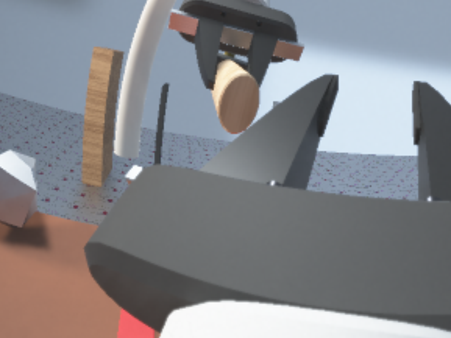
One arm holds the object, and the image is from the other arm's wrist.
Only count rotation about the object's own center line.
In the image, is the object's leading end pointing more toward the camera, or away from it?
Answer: Toward
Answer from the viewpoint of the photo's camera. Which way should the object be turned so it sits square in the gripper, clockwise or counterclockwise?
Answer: Counterclockwise
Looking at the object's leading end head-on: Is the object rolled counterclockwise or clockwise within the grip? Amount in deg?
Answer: Clockwise, 4°
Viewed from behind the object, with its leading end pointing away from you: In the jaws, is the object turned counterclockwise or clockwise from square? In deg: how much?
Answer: Counterclockwise, 4°
